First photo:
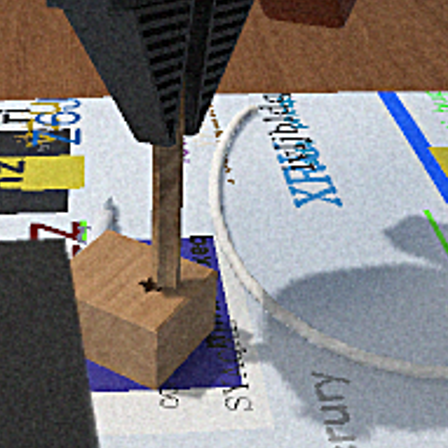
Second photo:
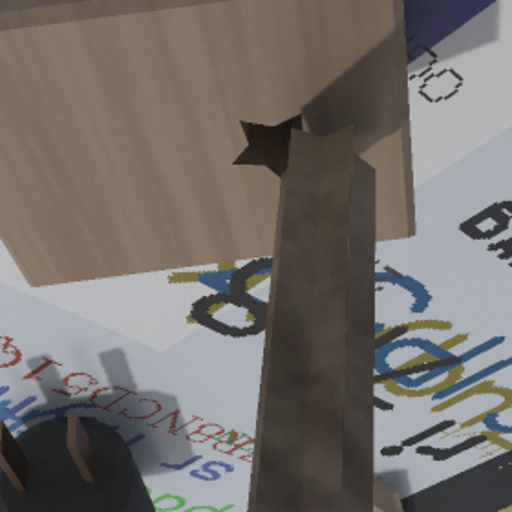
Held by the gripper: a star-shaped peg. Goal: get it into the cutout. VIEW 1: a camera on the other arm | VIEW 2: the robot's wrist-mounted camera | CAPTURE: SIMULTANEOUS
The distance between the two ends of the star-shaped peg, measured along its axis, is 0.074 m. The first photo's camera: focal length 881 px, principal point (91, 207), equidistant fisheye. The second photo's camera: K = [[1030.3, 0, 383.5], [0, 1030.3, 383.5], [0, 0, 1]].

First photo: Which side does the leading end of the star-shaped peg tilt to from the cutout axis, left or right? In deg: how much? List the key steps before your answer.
Leading end at (165, 282)
30 mm back along its center line: (167, 198)
If it were straight, that would be at (167, 207)
The difference has a component of 0.5 px right
At about 3.16 px/mm, that's 0.5 / 3.16 = 0.2 mm
Its back end leans asin(0.2 / 30) = 0° that way
Answer: 0°
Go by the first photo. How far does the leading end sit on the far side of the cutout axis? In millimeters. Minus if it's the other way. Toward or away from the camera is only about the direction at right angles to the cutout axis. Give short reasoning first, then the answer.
The first photo: leading end at (165, 282), cutout at (152, 284)
The second photo: leading end at (326, 159), cutout at (277, 147)
Let g be the gap along the axis, d the offset away from the first photo's camera, and s the offset to the right in the first photo
s ≈ 4.4 mm
In the first photo it looks 0.9 mm out along the axis: 0.79 g + 0.62 d - 0.01 s = 0.9
In the second photo it looks 1.6 mm out along the axis: 0.72 g - 0.55 d - 0.42 s = 1.6
Solving: g = 3.0 mm, d = -2.3 mm
Answer: -2.3
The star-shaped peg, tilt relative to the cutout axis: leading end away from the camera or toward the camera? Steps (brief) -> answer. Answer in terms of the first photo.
If it were straight, the star-shaped peg would be seen about 52° from end-on
It's seen about 64° from end-on
Its back end leans 64 - 52 = 12° away from the camera, so its leading end points toward the camera
Answer: Toward
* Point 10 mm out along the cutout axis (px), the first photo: (152, 261)
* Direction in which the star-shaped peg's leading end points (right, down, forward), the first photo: [0.01, 0.93, 0.36]
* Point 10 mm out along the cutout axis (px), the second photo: (284, 221)
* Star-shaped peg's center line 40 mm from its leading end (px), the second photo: (308, 482)
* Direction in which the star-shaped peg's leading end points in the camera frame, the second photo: [0.00, -0.76, 0.64]
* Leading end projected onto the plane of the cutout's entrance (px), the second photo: (324, 138)
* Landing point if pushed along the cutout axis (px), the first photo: (165, 289)
